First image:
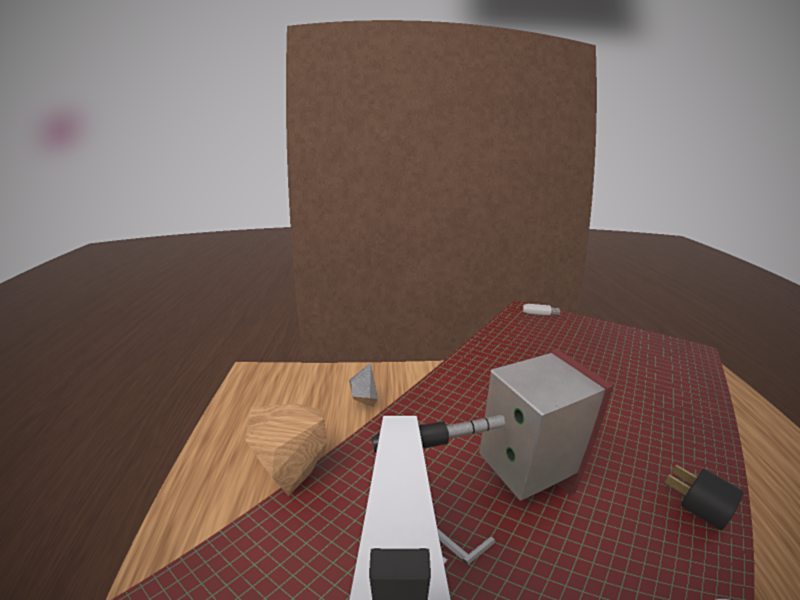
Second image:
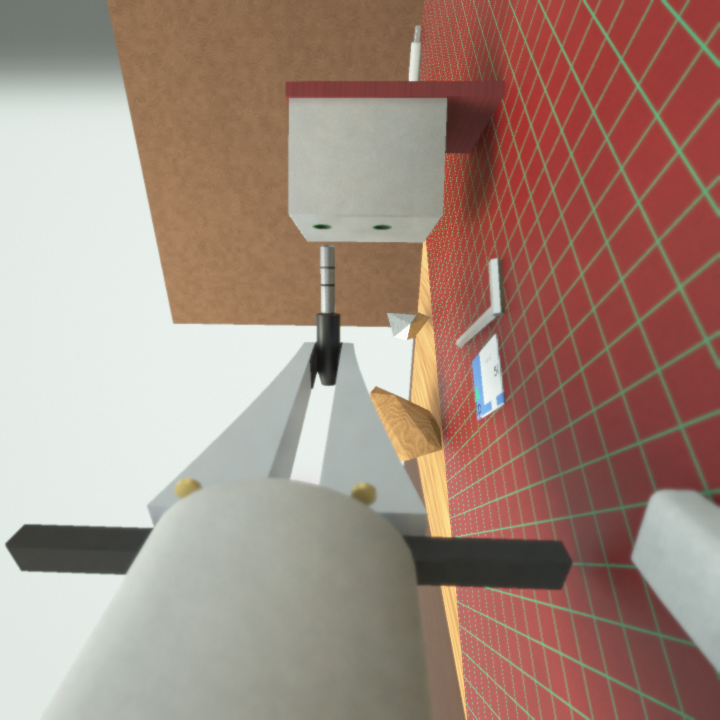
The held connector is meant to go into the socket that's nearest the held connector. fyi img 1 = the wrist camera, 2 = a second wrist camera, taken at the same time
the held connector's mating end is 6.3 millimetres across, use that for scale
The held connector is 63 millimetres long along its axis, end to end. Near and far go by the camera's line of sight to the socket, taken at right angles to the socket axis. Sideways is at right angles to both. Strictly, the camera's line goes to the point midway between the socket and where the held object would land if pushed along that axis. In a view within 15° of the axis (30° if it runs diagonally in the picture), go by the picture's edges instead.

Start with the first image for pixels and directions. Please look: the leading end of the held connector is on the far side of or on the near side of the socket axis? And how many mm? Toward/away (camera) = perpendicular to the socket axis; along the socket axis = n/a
3 mm to the far side
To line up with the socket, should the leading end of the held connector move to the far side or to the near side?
near side
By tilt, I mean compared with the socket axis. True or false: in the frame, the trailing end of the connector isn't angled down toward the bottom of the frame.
True
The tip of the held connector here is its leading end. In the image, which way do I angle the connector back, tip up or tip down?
Tip up
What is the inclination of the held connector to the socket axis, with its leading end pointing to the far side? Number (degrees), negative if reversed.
-6
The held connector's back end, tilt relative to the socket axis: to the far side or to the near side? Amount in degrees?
6 deg to the far side
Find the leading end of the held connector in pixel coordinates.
(503, 420)
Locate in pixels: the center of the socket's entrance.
(518, 416)
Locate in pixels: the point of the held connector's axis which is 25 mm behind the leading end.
(455, 430)
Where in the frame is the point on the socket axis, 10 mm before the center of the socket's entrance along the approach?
(502, 422)
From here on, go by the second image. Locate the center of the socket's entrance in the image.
(322, 226)
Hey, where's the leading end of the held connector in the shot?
(327, 245)
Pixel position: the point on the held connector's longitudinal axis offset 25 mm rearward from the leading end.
(328, 303)
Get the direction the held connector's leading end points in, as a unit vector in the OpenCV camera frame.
[0.01, -0.97, -0.23]
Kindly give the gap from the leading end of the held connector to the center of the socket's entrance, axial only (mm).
7
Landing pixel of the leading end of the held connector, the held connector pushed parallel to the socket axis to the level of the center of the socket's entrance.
(327, 228)
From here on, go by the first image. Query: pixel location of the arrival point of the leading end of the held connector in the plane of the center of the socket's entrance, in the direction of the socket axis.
(515, 416)
